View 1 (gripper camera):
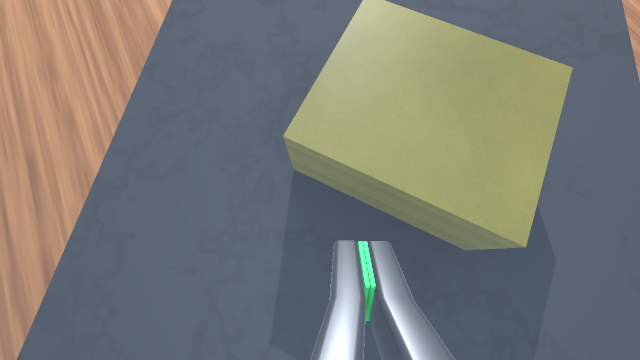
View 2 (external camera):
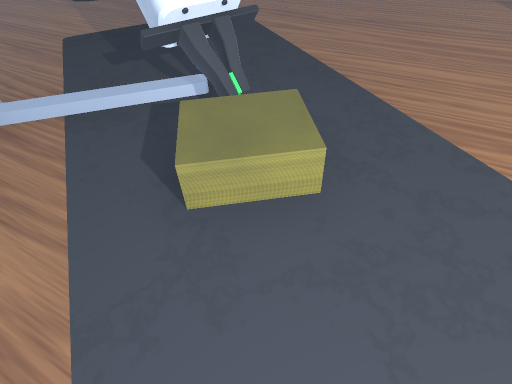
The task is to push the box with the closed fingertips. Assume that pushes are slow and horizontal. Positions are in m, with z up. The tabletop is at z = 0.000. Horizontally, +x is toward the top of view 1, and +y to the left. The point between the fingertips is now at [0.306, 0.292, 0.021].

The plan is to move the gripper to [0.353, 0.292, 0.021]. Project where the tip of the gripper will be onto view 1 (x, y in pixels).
[356, 143]

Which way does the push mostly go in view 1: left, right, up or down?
up

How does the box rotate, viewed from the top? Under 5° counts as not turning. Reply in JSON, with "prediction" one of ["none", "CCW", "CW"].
{"prediction": "CW"}

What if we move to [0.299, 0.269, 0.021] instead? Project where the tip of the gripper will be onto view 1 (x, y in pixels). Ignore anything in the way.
[427, 280]

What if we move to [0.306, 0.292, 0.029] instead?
[363, 258]

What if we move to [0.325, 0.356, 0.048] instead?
[150, 192]

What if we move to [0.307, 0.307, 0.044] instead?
[318, 257]
